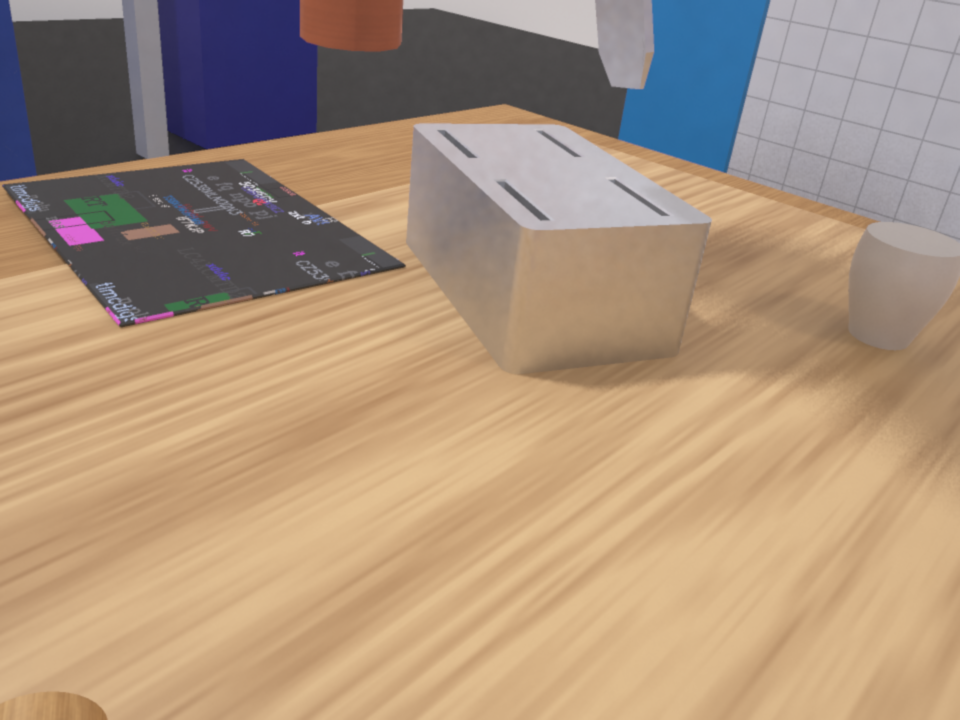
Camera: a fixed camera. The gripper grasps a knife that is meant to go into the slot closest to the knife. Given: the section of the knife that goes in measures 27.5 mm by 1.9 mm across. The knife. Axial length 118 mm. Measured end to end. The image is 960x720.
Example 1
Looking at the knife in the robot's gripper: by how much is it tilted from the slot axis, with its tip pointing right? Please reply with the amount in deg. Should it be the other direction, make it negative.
+15
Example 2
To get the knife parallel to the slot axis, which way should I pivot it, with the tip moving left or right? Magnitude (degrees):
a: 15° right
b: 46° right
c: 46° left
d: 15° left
d
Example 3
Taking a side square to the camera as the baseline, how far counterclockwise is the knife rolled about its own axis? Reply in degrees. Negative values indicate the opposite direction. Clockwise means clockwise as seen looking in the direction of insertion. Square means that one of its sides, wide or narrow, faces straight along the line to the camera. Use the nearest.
+23
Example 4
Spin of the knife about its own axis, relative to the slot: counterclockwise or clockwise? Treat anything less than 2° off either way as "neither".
clockwise
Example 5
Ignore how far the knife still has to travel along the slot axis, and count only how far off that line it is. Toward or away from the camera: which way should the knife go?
Away from the camera
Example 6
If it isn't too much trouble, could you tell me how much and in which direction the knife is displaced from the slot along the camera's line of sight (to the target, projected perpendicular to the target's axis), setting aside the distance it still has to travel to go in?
5.8 mm toward the camera
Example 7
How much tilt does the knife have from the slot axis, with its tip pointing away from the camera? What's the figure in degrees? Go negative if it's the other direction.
-5
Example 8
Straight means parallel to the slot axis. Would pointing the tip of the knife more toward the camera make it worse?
Yes
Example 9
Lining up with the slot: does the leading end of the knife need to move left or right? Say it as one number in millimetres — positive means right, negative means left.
+7.6
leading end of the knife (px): [626, 87]
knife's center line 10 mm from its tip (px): [624, 42]
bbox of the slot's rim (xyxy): [606, 177, 671, 215]
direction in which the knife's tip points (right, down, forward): [0.13, 0.92, 0.37]
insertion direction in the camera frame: [-0.11, 0.87, 0.49]
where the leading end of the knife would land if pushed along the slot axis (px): [606, 197]
